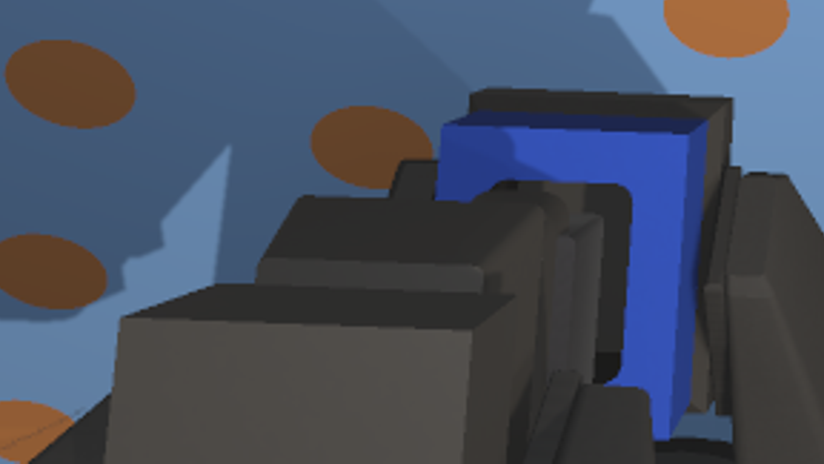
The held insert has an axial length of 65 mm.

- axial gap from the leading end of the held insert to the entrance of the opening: 2.3 mm
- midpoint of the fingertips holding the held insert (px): (415, 429)
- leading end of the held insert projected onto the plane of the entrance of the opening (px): (548, 290)
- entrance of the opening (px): (554, 280)
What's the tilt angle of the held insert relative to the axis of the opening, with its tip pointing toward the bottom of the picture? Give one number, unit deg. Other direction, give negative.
0.0
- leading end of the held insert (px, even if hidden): (543, 295)
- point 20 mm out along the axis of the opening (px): (500, 328)
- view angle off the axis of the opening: 16.1°
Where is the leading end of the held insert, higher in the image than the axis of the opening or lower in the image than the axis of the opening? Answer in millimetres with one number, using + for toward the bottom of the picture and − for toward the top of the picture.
0.8
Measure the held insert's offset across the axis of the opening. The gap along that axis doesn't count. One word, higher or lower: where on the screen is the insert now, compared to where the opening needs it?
lower
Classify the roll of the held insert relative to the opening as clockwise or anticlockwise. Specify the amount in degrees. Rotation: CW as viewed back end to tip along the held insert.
0.0°
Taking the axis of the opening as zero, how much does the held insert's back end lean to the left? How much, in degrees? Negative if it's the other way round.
0.2
